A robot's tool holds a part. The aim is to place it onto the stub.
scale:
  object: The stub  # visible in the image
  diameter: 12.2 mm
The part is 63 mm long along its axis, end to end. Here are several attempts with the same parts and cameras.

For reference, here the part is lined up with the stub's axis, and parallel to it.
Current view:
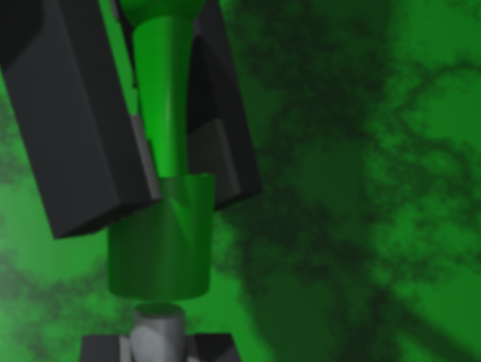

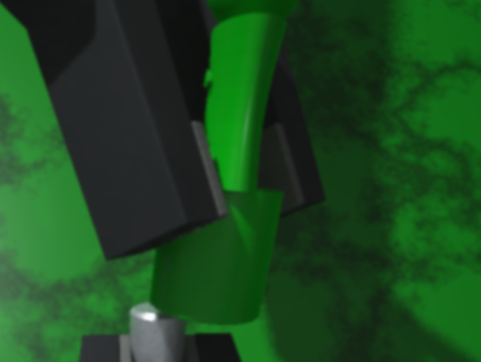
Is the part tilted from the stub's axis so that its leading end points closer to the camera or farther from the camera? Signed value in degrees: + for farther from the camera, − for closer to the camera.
0
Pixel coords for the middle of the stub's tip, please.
(157, 308)
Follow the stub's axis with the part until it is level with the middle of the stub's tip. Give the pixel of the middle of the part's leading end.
(202, 319)

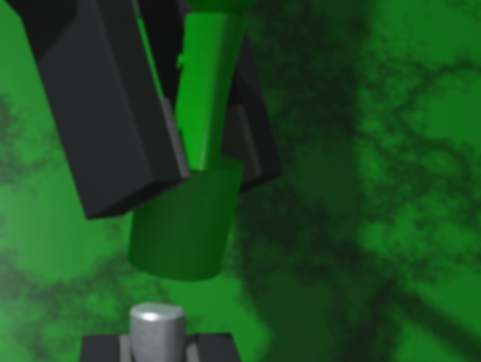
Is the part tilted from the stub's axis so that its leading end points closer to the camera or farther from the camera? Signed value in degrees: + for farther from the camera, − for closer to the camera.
10
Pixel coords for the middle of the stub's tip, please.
(157, 308)
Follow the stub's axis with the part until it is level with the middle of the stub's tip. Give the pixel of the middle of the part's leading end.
(172, 297)

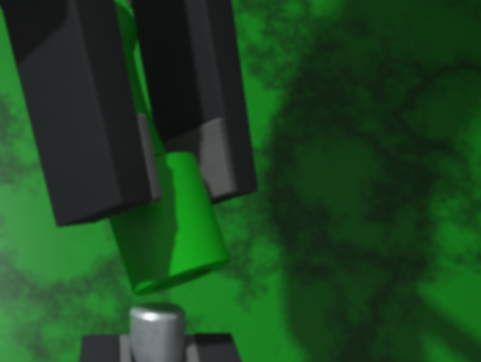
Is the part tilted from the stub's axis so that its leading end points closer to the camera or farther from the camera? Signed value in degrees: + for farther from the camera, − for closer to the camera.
-19
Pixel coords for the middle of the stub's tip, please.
(157, 308)
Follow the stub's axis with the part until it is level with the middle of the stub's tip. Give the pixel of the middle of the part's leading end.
(181, 306)

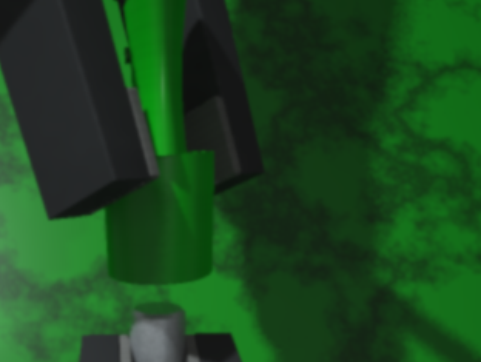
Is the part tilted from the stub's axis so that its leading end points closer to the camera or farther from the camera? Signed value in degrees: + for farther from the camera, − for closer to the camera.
2
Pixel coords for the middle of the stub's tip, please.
(157, 308)
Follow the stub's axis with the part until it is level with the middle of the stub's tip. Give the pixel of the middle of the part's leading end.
(159, 309)

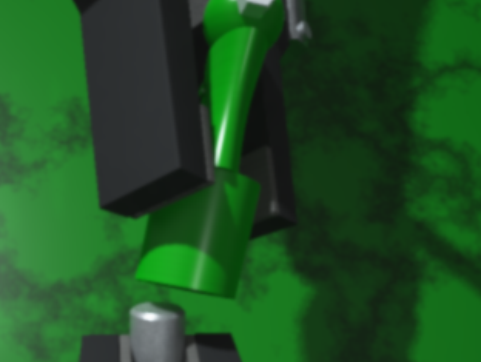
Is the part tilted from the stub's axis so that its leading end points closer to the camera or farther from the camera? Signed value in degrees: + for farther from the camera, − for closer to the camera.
-14
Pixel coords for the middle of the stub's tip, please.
(157, 308)
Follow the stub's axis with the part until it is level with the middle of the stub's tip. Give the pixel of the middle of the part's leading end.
(183, 307)

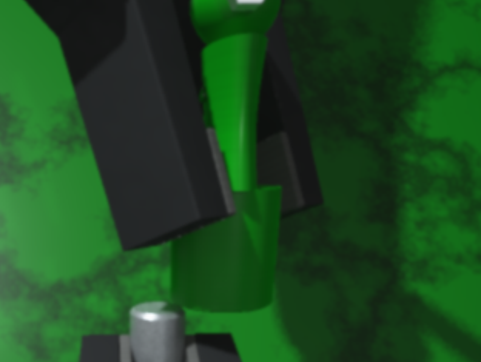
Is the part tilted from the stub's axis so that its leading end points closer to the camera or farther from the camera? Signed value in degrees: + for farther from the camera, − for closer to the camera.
0
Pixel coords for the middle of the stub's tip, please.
(157, 308)
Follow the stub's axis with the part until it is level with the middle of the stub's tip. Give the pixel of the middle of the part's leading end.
(219, 306)

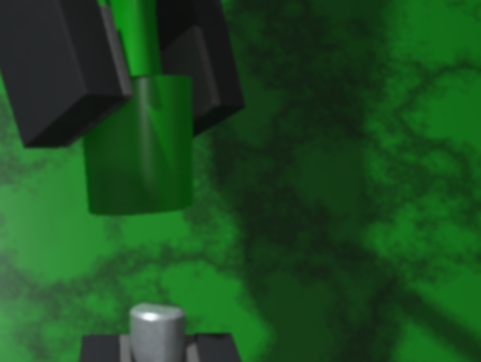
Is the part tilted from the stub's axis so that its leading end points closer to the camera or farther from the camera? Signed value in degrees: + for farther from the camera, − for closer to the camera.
1
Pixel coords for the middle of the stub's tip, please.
(157, 308)
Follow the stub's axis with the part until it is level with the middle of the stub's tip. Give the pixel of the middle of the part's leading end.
(140, 306)
